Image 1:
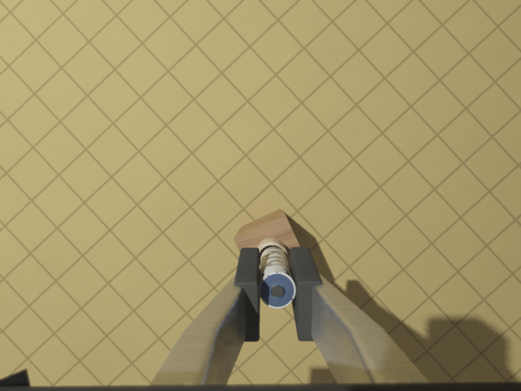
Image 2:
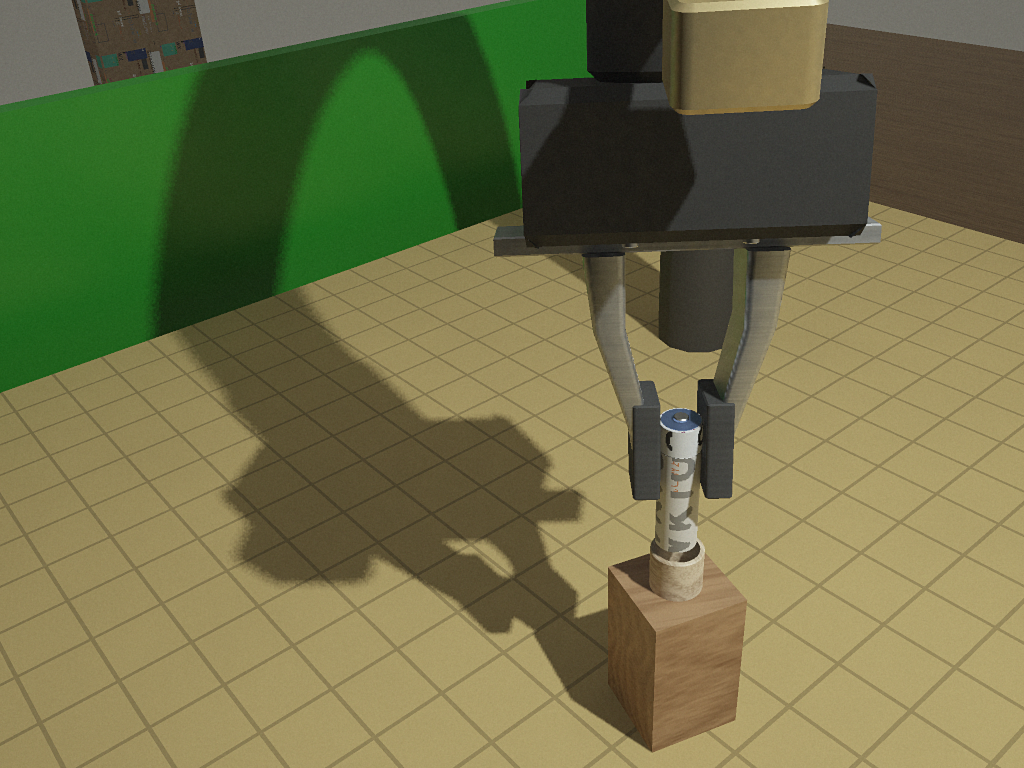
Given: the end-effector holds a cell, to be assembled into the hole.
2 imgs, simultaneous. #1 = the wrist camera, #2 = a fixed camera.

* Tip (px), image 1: (273, 259)
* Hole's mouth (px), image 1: (271, 258)
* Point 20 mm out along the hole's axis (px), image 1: (272, 268)
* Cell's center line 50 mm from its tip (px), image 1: (277, 290)
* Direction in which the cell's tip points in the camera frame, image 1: [0.02, -0.02, 1.00]
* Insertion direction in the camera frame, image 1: [0.02, -0.02, 1.00]
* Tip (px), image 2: (675, 539)
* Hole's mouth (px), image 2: (677, 547)
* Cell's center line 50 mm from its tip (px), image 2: (681, 419)
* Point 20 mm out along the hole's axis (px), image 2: (679, 502)
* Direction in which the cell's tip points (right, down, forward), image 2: [0.05, 0.85, 0.52]
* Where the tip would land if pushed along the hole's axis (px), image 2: (675, 548)
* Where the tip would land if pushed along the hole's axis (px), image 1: (273, 257)
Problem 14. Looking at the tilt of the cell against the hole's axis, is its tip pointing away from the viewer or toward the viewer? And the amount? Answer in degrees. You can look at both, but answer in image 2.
0 deg
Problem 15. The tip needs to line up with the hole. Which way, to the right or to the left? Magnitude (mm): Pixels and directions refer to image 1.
Left, 0.8 mm
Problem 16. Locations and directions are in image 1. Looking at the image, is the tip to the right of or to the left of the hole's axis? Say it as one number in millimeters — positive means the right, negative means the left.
0.8
